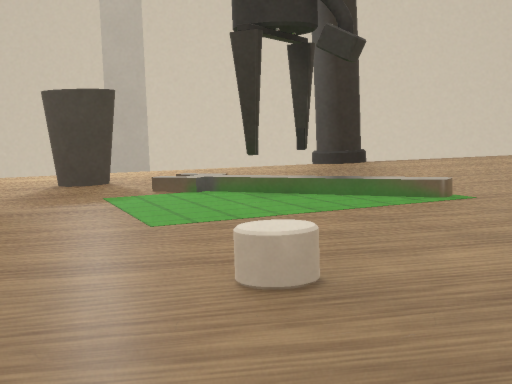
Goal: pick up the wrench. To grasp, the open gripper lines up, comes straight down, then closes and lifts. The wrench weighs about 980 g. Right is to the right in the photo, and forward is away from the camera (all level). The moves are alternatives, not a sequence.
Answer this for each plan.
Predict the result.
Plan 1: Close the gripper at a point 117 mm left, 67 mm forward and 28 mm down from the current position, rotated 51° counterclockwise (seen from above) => It slips out as the fingers close.
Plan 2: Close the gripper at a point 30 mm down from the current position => It's held firmly, and lifts cleanly.
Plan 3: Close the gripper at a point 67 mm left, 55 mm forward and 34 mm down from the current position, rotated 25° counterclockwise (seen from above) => It swings in the fingers, since they grip too far from its center of mass.
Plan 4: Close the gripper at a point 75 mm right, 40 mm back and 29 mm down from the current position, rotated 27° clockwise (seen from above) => It swings in the fingers, since they grip too far from its center of mass.
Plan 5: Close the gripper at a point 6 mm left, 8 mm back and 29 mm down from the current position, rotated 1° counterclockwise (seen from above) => It's held firmly, and lifts cleanly.
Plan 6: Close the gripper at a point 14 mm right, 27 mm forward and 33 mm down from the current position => It's held firmly, and lifts cleanly.
